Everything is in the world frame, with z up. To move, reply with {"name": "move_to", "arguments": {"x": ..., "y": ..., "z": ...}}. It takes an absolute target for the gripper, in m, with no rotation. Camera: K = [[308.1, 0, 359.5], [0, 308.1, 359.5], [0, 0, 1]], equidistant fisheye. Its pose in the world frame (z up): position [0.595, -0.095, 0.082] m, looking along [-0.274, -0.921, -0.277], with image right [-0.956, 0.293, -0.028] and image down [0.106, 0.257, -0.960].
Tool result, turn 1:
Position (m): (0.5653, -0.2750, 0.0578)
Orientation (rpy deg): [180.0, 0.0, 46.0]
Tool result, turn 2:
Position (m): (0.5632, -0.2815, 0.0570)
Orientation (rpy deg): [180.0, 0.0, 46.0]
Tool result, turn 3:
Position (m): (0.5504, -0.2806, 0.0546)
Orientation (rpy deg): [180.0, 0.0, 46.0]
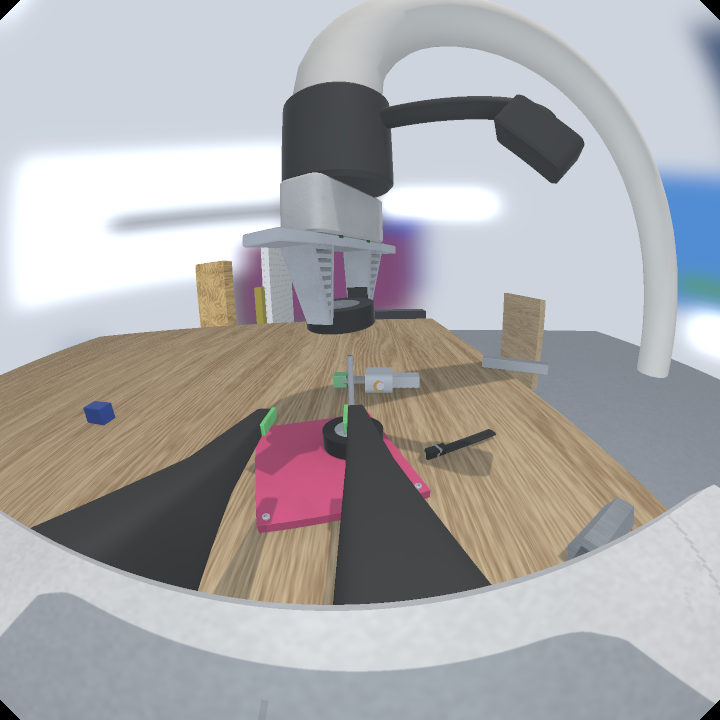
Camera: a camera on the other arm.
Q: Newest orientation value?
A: [180.0, 0.0, 46.0]

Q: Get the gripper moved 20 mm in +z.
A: {"name": "move_to", "arguments": {"x": 0.5504, "y": -0.2806, "z": 0.0746}}
